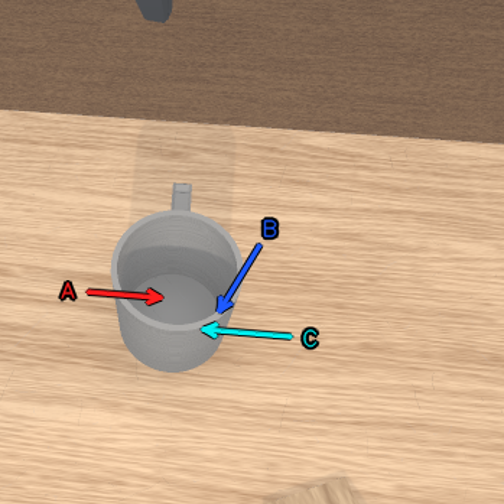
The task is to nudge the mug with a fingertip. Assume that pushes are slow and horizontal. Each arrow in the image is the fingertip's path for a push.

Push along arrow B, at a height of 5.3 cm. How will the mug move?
It slides, and turns clockwise by about 40° (seen from above).
